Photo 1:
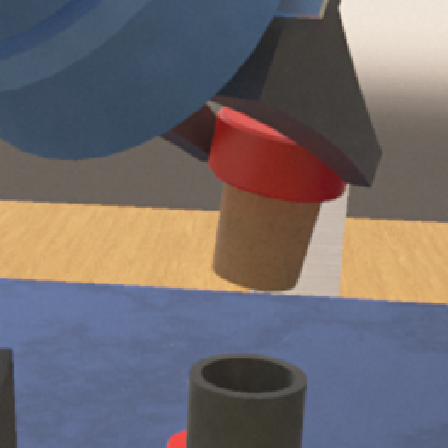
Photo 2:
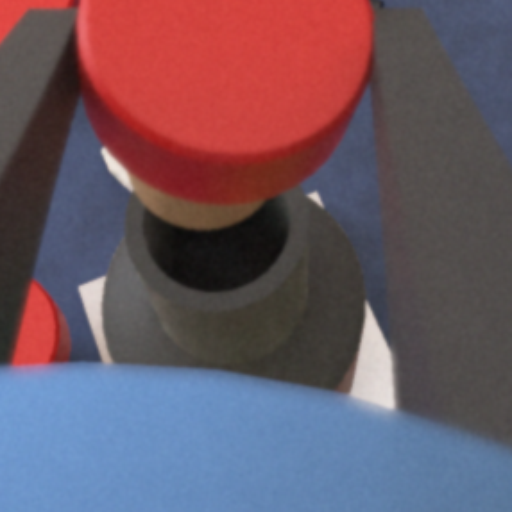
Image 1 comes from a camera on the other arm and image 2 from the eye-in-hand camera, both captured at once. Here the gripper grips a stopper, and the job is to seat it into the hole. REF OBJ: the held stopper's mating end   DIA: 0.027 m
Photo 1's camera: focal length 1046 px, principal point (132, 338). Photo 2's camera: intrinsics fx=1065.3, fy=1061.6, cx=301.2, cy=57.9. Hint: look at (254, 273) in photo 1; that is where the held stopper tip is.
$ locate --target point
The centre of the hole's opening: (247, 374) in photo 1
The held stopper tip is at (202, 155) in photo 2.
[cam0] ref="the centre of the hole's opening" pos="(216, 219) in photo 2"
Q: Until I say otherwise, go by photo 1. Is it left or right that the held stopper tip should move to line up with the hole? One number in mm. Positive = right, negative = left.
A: 0.0

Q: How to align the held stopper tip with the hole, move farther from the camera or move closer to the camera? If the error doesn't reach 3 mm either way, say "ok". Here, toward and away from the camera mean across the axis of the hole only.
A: ok
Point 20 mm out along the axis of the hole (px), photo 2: (208, 180)

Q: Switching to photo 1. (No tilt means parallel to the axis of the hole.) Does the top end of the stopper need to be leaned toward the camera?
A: No

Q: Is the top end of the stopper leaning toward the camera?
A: Yes

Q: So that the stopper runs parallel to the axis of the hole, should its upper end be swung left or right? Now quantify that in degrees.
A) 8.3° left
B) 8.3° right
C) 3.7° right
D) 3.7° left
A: A
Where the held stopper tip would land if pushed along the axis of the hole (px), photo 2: (216, 220)
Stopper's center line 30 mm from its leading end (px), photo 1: (277, 172)
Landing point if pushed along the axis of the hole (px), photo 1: (247, 374)
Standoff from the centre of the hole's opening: 31.0 mm
